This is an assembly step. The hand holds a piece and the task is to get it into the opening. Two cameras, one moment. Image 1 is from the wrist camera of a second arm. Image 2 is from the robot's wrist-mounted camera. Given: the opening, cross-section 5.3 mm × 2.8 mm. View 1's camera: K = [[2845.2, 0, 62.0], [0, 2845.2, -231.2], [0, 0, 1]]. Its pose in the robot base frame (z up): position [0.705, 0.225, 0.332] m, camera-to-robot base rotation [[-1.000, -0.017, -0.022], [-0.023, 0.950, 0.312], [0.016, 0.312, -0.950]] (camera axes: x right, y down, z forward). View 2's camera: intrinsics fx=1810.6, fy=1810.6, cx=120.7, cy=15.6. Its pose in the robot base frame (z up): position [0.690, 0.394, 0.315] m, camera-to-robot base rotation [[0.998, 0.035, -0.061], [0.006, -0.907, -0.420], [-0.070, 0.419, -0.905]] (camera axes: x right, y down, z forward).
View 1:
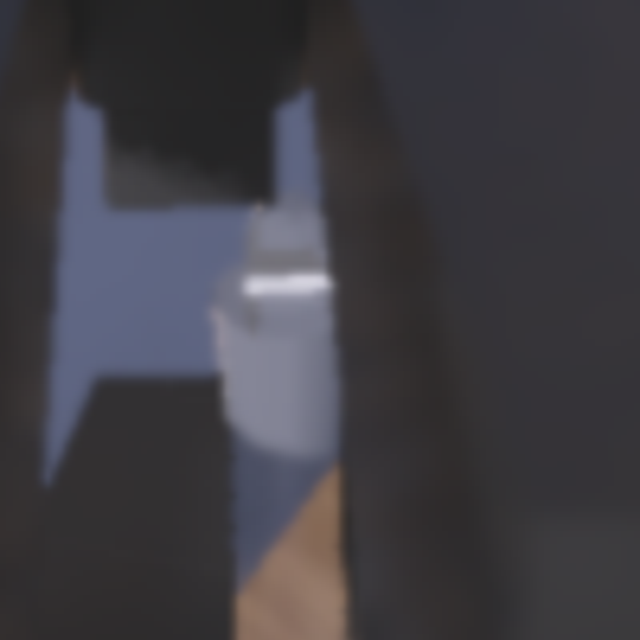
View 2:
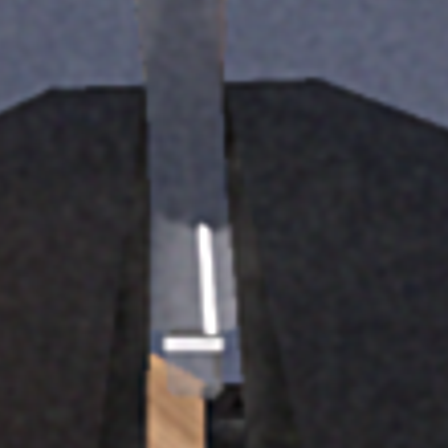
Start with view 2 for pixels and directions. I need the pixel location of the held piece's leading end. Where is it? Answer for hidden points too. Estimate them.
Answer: (195, 391)

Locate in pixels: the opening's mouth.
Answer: (258, 400)

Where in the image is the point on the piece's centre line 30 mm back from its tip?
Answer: (183, 59)

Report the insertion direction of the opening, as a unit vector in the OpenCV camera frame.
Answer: [0.04, 0.97, 0.23]

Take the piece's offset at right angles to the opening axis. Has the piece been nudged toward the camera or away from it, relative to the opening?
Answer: Toward it

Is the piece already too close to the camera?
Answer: Yes

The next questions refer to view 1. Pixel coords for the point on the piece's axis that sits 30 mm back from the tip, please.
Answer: (287, 585)

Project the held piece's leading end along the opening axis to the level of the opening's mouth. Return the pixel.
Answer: (287, 179)

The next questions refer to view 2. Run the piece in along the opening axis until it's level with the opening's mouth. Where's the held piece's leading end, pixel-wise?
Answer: (196, 407)

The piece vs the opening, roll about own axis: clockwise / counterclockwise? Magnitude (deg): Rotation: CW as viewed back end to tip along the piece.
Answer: Hard to tell from this view: probably between 27° clockwise and 2° counterclockwise. I'd look again from closer, or from another side.

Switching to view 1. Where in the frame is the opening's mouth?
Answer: (190, 169)

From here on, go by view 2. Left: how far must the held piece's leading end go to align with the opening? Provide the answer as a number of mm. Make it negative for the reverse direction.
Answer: -5

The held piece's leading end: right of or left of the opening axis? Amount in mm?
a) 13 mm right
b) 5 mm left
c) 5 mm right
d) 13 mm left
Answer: b

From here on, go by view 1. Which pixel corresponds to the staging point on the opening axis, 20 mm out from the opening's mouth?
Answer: (196, 434)

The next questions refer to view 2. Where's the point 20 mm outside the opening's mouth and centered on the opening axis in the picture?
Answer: (252, 184)

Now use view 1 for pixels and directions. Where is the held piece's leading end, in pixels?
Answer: (287, 201)
